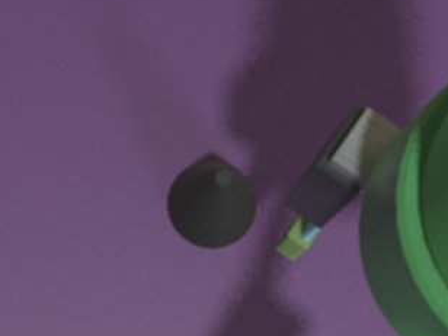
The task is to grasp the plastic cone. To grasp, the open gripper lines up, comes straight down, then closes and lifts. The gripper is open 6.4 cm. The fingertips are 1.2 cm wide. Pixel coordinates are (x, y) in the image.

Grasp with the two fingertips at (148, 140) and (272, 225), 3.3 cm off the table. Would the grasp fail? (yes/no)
no
